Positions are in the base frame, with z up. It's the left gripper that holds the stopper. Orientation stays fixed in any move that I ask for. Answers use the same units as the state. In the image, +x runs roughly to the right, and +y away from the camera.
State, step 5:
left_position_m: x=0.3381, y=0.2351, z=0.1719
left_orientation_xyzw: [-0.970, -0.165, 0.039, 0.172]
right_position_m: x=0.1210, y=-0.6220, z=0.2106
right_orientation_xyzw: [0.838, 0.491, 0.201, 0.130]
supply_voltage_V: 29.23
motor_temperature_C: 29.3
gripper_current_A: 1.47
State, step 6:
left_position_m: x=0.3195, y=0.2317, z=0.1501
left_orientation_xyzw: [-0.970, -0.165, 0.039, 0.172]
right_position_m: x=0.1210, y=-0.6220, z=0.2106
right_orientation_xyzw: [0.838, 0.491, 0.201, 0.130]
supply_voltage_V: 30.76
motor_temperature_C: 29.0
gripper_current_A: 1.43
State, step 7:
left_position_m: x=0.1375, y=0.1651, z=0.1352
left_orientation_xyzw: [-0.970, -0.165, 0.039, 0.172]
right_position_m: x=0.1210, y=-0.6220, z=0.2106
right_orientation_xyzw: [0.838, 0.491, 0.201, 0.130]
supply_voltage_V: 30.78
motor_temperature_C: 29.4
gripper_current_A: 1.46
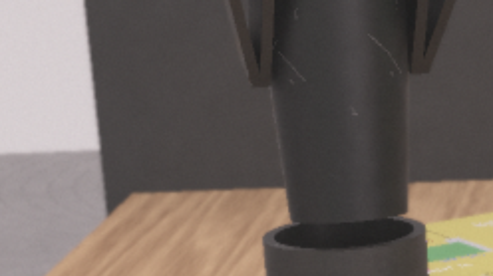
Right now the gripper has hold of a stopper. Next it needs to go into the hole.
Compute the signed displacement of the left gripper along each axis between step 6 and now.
x=-0.1820, y=-0.0666, z=-0.0149
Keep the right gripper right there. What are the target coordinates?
x=0.1210, y=-0.6220, z=0.2106
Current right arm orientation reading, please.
[0.838, 0.491, 0.201, 0.130]
